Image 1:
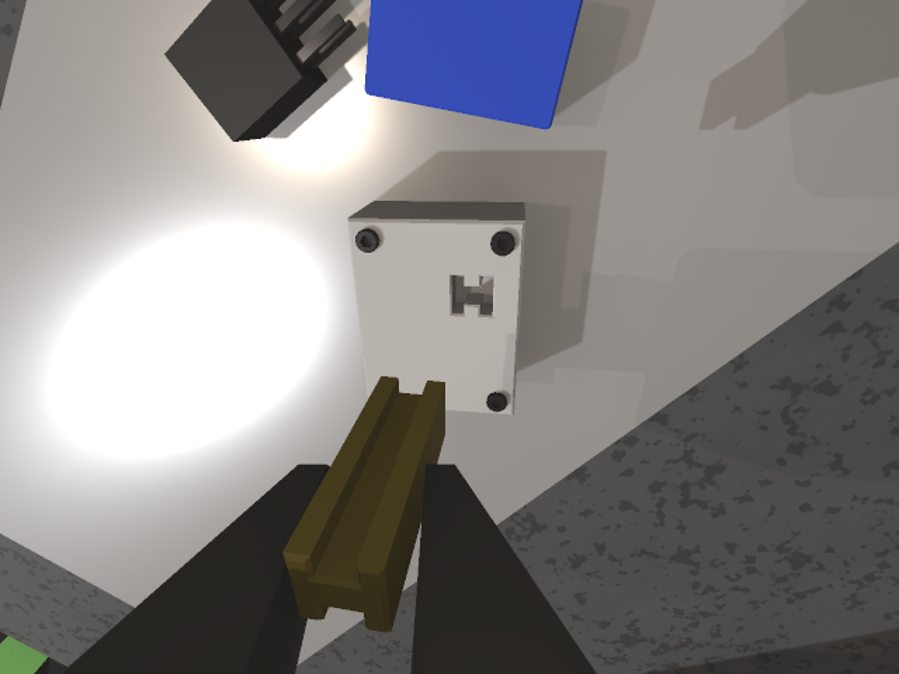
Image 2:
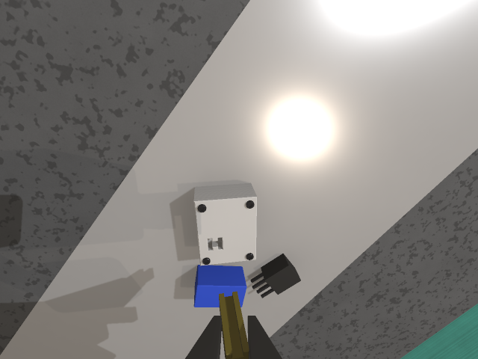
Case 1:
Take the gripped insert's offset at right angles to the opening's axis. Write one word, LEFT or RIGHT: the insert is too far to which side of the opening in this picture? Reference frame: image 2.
RIGHT
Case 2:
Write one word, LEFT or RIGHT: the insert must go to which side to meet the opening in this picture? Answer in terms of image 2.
LEFT
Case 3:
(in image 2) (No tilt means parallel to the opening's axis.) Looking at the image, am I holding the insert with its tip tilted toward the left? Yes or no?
Yes
